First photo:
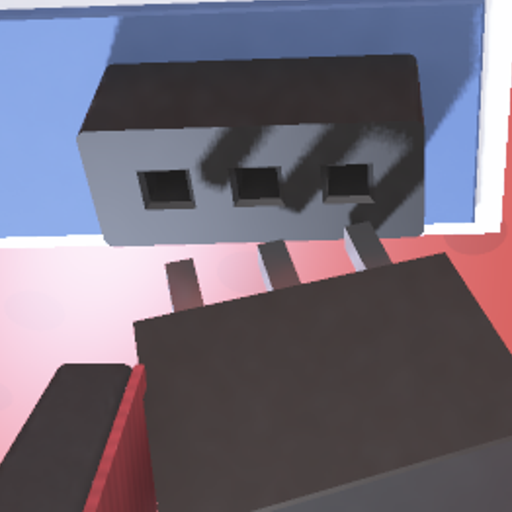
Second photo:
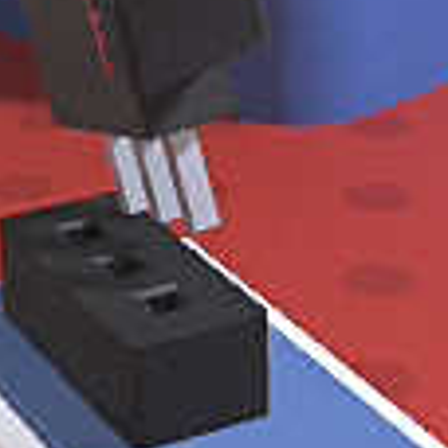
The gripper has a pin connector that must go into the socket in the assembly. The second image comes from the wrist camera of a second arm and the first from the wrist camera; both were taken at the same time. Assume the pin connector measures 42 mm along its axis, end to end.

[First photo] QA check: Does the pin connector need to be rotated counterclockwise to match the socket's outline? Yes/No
Yes
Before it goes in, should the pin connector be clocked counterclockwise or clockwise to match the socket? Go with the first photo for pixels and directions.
counterclockwise
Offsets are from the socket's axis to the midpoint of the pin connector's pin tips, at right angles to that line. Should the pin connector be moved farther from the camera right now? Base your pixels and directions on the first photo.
No
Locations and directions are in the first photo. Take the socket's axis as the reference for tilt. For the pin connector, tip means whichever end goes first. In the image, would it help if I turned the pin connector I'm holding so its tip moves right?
Yes
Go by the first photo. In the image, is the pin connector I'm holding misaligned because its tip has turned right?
No
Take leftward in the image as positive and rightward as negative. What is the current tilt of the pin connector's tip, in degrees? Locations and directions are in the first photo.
16°
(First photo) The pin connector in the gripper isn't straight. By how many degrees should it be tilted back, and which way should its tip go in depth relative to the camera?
10°, tip toward the camera
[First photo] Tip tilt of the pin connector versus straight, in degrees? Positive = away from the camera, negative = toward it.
+10°
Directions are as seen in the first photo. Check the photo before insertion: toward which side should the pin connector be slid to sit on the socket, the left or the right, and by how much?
The left, 2.8 mm
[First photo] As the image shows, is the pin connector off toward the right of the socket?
Yes
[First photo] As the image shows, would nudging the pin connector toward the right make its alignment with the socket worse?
Yes
